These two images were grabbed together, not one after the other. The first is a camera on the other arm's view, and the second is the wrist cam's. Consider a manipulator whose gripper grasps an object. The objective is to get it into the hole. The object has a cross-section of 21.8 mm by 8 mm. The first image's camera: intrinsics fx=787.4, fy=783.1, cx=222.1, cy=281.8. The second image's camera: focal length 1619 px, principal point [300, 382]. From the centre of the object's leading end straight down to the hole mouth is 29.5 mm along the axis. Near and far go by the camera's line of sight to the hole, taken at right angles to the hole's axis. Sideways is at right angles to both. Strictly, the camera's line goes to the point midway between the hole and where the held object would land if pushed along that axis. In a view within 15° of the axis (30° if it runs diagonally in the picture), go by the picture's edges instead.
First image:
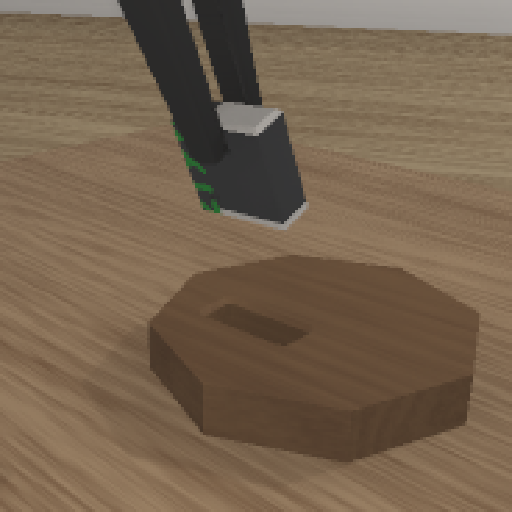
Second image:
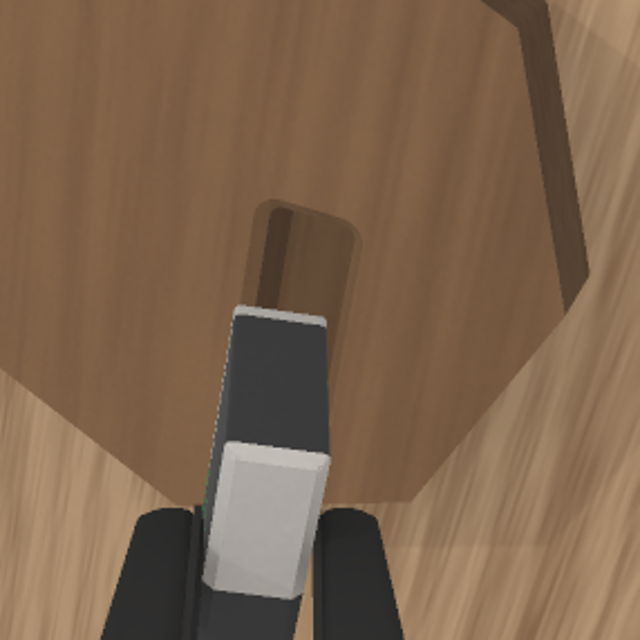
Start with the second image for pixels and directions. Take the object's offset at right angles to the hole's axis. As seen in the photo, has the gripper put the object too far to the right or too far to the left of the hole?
It has put it too far to the right.
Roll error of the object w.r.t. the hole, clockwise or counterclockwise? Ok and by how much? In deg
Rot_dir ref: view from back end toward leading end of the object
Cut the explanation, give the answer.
1° clockwise
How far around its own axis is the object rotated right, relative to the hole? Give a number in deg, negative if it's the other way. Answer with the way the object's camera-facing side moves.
1
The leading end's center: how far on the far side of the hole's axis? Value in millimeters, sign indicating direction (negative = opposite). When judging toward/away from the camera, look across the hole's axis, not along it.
-8.9
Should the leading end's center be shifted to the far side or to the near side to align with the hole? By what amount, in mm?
8.9 mm to the far side
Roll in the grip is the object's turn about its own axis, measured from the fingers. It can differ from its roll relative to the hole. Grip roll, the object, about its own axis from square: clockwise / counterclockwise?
clockwise
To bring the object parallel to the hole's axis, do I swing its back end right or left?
left
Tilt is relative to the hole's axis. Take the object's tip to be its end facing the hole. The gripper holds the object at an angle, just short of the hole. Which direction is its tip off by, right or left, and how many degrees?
Left, 20 degrees
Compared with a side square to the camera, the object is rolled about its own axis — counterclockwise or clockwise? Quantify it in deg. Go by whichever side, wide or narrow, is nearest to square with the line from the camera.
7° clockwise
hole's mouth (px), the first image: [255, 319]
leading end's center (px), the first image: [254, 211]
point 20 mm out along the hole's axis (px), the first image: [256, 237]
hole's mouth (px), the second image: [292, 319]
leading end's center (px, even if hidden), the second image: [262, 410]
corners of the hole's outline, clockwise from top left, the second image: [266, 207], [352, 233], [316, 426], [236, 399]
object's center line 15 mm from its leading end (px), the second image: [259, 509]
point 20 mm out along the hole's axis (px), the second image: [217, 395]
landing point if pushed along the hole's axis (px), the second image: [369, 293]
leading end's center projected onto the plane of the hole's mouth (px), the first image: [252, 339]
